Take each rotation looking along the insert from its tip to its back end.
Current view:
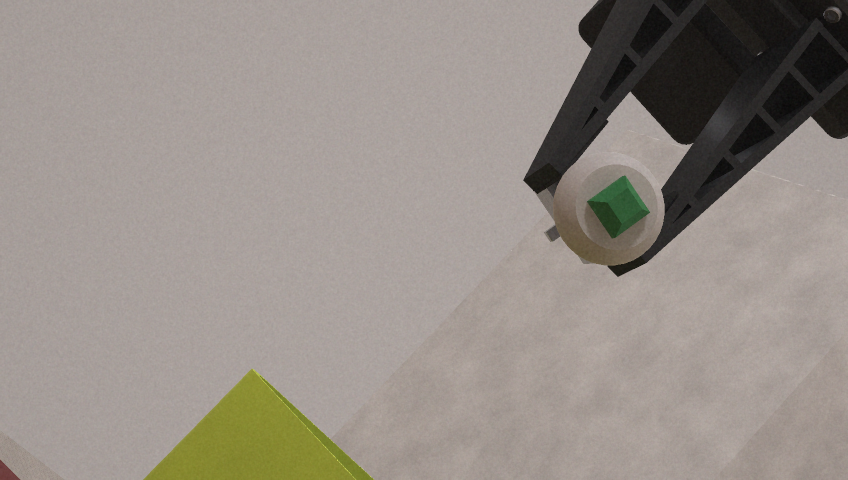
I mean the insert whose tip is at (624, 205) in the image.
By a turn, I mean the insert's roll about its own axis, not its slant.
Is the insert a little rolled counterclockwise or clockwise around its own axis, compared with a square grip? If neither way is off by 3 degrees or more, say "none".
clockwise

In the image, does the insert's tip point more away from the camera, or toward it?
toward
